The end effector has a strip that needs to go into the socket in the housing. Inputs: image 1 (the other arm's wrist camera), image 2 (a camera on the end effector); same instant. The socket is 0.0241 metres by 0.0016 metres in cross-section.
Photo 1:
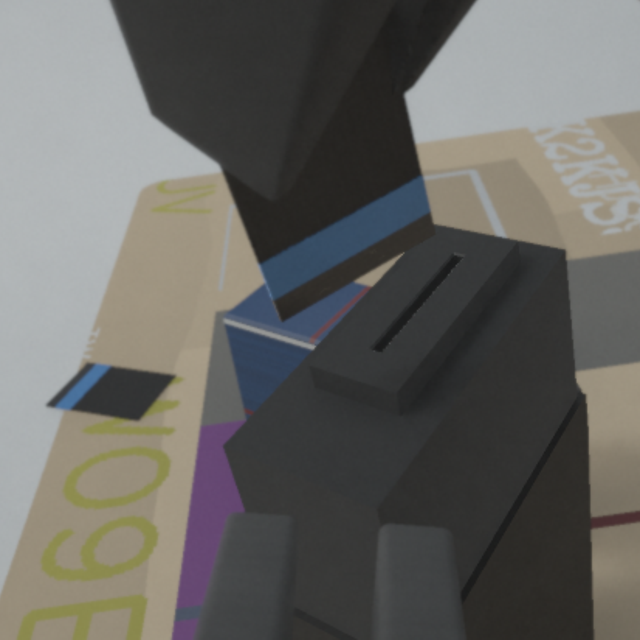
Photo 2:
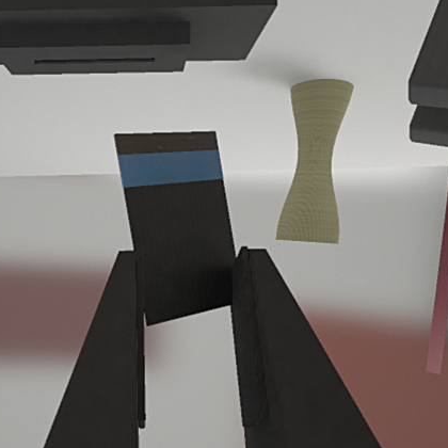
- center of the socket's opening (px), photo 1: (419, 299)
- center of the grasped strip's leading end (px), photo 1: (359, 275)
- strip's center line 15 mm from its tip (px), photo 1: (332, 185)
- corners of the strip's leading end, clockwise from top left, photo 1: (281, 318), (431, 232), (434, 235), (283, 321)
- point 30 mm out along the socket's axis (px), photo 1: (387, 115)
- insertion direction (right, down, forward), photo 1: [0.18, 0.85, 0.49]
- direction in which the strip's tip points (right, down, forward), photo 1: [0.22, 0.76, 0.61]
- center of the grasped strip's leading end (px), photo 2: (167, 132)
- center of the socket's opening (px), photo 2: (93, 61)
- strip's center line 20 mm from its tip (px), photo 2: (184, 233)
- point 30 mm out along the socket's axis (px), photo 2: (97, 213)
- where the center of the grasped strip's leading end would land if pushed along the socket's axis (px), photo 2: (166, 56)
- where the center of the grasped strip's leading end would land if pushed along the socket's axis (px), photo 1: (378, 363)

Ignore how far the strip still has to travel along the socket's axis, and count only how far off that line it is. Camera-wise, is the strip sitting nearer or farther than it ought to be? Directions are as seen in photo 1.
nearer

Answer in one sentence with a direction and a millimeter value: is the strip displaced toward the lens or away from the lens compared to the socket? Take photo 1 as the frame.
It is displaced 12.4 mm toward the lens.

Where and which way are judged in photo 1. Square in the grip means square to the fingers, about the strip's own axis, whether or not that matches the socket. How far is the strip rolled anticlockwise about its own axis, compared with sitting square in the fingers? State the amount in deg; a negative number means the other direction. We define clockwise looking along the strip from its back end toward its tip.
-27

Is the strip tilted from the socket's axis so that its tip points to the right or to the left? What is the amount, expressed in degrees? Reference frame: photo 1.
3° right

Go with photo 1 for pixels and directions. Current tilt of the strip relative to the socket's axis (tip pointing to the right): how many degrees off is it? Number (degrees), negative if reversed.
3

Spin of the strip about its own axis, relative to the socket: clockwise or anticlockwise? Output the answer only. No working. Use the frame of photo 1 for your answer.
clockwise

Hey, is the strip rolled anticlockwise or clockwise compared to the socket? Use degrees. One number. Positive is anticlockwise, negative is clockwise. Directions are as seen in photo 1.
-28

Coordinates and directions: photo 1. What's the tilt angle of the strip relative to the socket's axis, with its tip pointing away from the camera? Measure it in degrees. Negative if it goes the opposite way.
9

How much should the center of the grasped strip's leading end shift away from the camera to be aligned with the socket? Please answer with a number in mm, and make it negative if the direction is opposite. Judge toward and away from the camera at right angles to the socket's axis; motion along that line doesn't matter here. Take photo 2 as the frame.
2.1
